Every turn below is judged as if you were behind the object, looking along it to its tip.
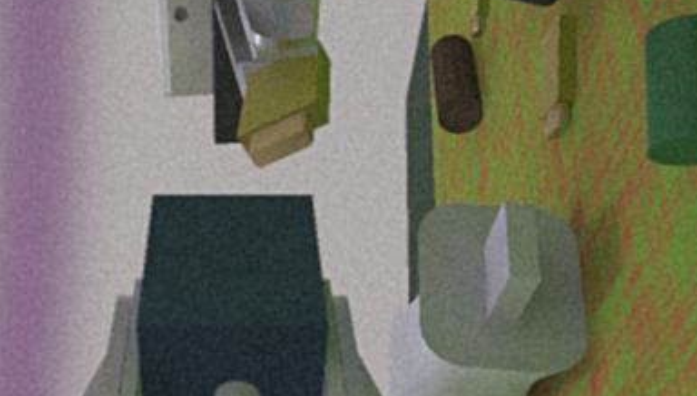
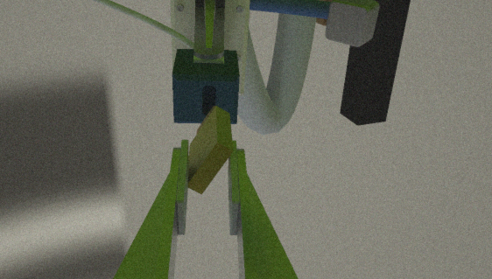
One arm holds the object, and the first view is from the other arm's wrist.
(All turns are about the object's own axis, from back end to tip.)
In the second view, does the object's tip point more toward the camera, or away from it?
Away
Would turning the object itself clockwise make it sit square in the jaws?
No
